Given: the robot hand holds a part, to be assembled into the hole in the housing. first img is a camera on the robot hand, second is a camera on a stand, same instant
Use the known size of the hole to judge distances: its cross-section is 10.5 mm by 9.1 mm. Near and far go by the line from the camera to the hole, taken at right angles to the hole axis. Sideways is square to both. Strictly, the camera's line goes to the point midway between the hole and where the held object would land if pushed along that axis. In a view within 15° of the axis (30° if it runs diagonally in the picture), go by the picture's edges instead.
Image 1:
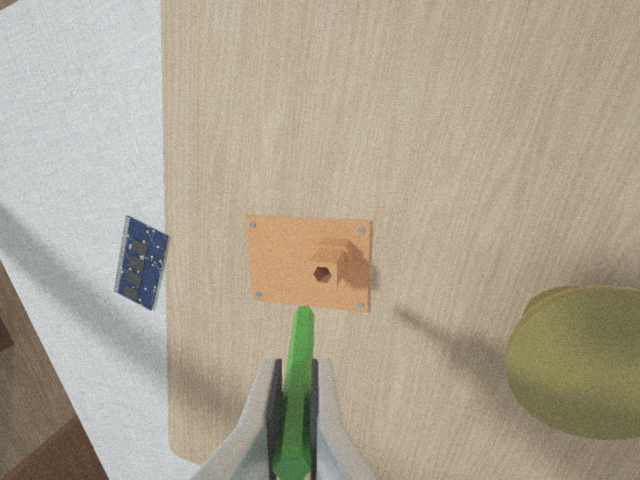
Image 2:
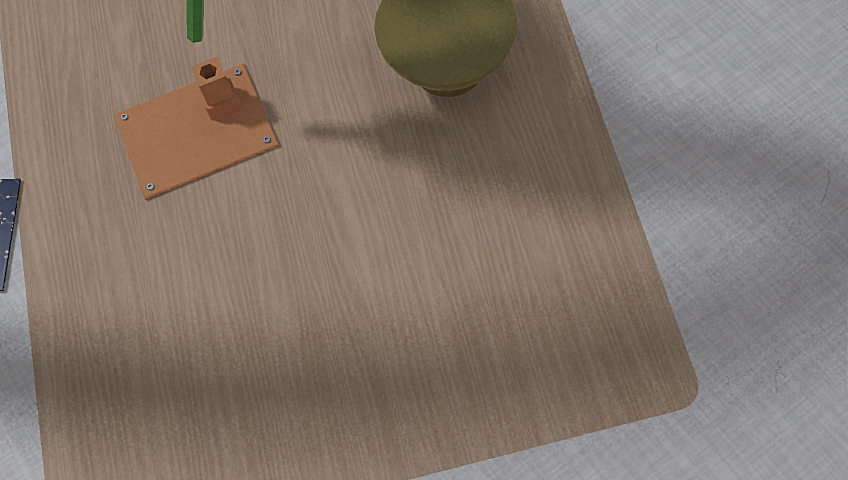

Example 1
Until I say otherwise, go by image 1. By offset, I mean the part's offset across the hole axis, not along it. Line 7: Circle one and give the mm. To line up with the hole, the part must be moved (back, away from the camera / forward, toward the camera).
Forward, toward the camera, 1.8 mm
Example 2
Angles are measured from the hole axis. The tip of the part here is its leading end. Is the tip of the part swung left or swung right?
It's swung left.
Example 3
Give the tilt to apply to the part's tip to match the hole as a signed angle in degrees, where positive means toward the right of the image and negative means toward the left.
+13°
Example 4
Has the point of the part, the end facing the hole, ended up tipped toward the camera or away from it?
Away from it
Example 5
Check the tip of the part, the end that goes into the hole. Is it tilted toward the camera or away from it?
Away from it
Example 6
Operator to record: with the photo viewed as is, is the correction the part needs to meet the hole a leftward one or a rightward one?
Leftward
